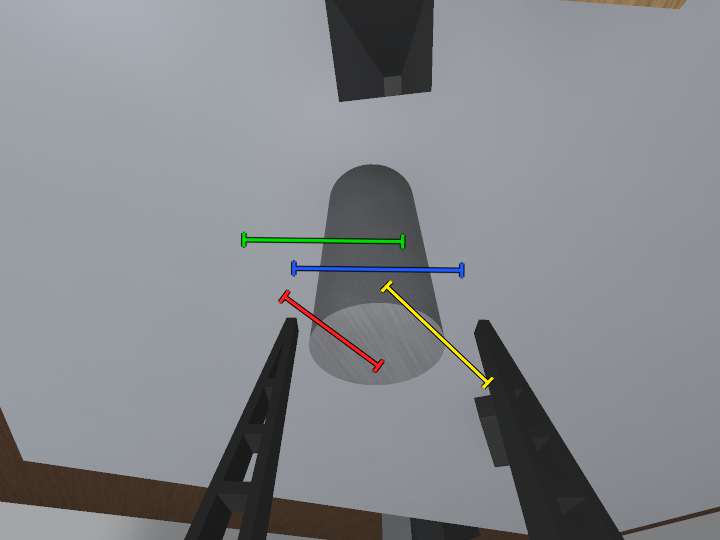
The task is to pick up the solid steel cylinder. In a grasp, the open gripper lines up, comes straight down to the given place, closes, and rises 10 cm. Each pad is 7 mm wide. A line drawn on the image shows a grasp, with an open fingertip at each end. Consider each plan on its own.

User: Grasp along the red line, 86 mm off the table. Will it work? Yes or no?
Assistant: No

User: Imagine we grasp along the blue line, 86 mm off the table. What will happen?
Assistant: It slips out as the fingers close.
